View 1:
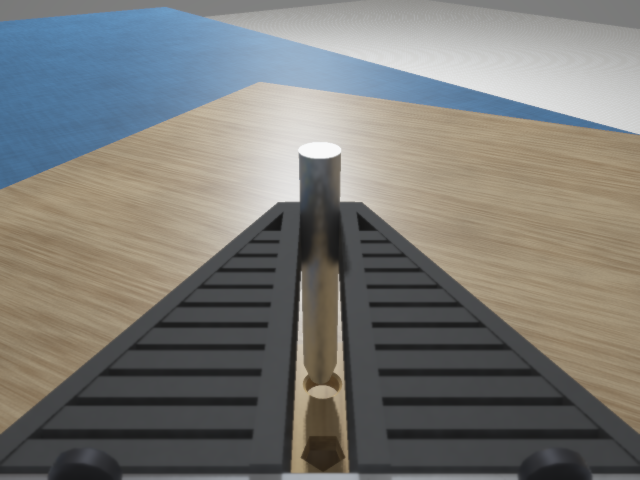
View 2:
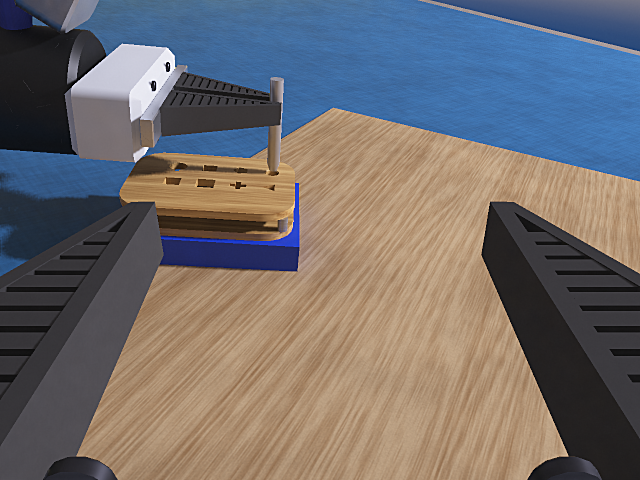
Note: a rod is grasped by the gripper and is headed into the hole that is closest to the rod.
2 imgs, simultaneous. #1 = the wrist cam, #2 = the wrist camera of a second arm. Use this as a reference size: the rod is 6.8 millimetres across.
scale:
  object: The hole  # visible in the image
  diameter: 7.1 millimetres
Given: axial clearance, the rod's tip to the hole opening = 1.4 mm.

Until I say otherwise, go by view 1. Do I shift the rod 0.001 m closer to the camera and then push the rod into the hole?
Yes. It's already straight, so go ahead.
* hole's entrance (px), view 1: (322, 383)
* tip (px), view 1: (320, 376)
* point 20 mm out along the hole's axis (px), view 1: (322, 306)
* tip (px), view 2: (273, 169)
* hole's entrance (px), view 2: (271, 172)
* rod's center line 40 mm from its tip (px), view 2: (276, 97)
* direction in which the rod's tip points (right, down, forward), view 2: [-0.09, 0.85, 0.52]
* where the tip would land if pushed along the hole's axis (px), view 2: (272, 172)
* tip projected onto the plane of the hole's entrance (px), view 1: (320, 381)
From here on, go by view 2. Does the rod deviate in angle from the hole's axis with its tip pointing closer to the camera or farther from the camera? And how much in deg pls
closer, 0.1°
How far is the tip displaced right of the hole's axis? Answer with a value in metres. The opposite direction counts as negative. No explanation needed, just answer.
0.001
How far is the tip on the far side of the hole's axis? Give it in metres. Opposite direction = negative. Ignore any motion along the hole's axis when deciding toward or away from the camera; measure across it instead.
0.000
